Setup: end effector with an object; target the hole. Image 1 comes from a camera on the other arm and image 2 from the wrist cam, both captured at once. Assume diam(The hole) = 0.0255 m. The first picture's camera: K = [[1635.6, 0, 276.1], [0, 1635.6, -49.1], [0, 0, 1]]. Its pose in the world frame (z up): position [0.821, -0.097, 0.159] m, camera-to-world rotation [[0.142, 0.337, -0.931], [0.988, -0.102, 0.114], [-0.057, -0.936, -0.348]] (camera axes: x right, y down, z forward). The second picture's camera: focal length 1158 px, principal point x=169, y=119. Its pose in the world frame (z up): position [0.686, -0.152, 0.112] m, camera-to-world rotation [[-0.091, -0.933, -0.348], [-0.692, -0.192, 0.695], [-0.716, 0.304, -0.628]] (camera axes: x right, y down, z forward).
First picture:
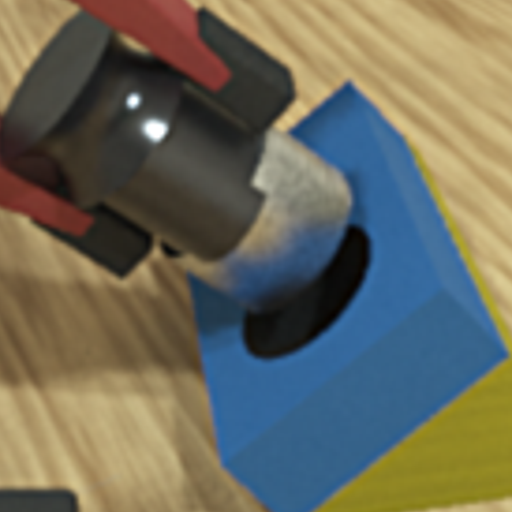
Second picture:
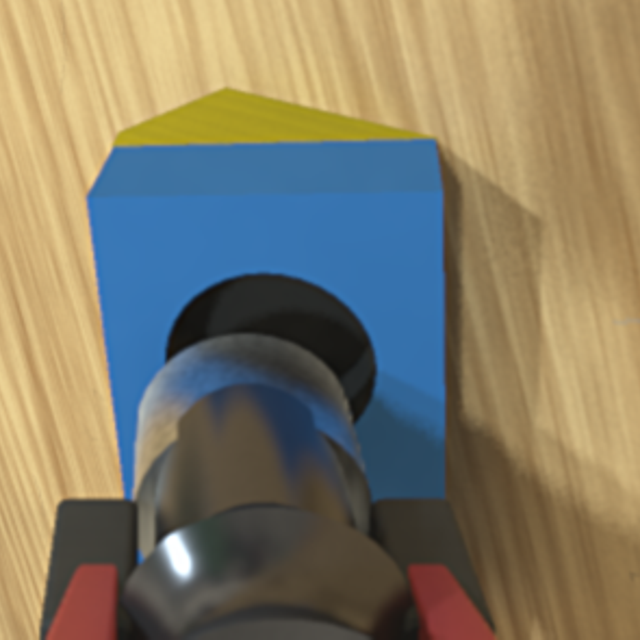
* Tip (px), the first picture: x=297, y=242
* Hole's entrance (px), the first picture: x=306, y=290
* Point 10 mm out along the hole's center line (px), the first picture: x=263, y=248
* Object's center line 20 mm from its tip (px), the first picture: x=197, y=174
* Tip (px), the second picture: x=243, y=423
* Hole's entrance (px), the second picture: x=269, y=366
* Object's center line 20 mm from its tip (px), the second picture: x=254, y=535
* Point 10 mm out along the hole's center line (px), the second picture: x=262, y=416
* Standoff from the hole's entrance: 0.005 m
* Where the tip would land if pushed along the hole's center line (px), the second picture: x=246, y=400
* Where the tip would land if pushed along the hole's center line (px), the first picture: x=316, y=260

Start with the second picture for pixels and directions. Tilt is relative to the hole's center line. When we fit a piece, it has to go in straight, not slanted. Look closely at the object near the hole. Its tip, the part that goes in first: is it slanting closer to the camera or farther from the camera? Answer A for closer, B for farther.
B

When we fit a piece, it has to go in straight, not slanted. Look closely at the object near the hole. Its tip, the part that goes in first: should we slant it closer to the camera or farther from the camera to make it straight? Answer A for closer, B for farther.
A

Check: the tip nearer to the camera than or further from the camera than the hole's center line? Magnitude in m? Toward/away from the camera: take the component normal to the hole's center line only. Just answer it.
0.005 m further

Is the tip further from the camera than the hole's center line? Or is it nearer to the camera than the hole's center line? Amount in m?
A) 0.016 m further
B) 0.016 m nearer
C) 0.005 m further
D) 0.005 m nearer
C

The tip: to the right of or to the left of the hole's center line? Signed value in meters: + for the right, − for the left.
-0.002

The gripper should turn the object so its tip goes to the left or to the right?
So the tip goes to the right.

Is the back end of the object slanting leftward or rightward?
It slants rightward.

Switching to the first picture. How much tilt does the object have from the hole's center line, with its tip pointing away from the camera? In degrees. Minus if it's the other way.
-1
